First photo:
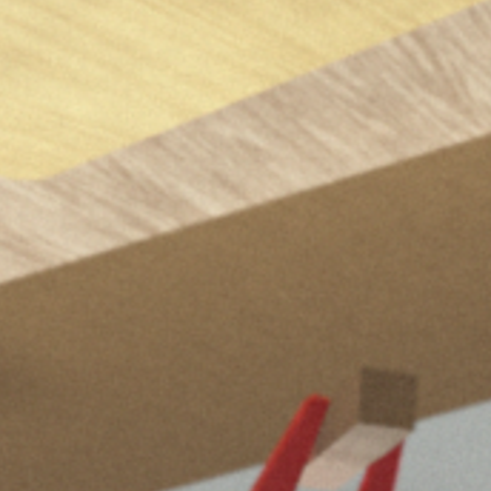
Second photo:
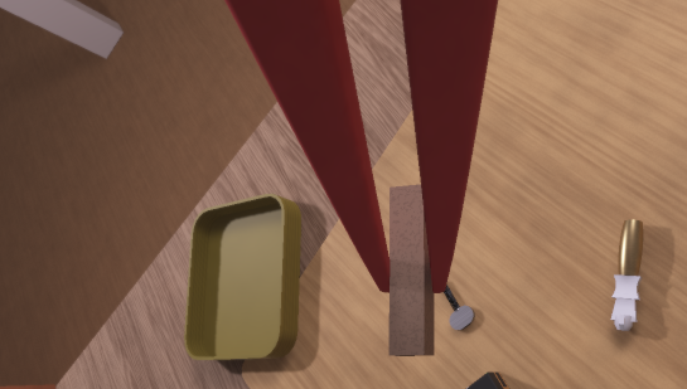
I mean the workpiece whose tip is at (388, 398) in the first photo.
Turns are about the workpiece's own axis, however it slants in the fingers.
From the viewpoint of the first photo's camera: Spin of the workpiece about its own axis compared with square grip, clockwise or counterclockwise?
counterclockwise
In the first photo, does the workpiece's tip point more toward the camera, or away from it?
toward
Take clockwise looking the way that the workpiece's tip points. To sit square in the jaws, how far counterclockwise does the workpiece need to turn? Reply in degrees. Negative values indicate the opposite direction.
12
